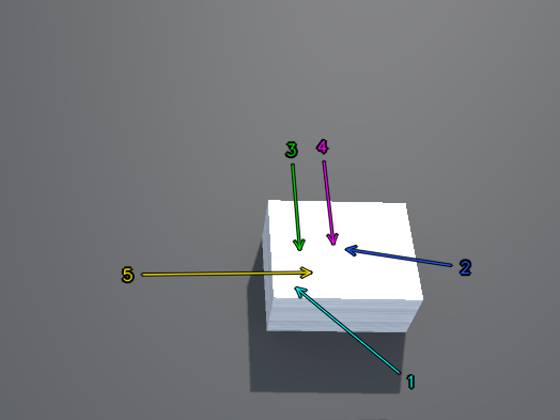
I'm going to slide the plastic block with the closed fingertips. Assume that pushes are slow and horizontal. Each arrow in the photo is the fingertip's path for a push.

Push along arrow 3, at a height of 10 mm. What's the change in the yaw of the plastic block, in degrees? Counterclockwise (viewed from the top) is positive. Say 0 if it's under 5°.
11
